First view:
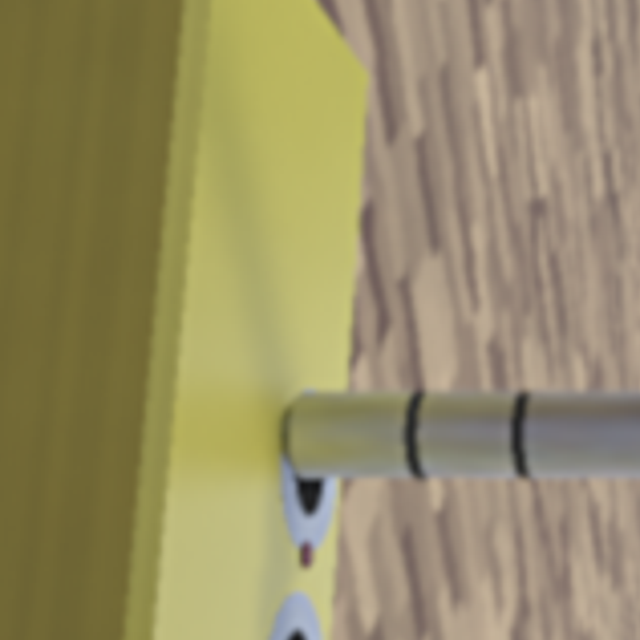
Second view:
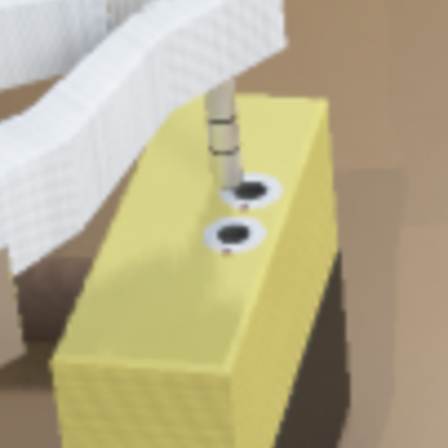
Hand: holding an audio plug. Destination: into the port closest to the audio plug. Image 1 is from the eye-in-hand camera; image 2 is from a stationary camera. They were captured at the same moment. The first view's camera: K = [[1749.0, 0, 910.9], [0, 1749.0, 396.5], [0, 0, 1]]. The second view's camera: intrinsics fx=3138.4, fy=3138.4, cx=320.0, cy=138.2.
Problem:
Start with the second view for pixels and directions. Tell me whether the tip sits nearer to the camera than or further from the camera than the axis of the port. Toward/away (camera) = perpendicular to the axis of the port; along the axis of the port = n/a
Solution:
further
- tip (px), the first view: x=291, y=434
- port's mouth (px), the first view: x=309, y=470
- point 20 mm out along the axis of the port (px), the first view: x=578, y=469
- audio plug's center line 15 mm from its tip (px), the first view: x=499, y=434
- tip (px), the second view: x=228, y=184
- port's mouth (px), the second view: x=250, y=191
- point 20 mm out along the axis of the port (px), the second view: x=243, y=107
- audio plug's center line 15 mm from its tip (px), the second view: x=222, y=122
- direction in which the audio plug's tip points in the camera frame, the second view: [0.07, 0.83, 0.56]
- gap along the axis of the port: 0.0 cm
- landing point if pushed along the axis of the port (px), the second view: x=228, y=184
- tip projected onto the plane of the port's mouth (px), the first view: x=289, y=434

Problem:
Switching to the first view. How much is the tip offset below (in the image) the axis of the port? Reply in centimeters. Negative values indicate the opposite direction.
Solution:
-0.3

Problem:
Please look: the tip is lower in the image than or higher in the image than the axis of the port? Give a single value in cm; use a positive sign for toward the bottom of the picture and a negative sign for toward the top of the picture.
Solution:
-0.3

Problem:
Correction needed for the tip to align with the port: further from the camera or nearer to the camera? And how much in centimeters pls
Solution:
0.4 cm further

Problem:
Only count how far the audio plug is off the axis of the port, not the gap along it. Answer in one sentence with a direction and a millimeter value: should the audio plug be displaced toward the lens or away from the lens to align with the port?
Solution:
It should be displaced 4 mm away from the lens.
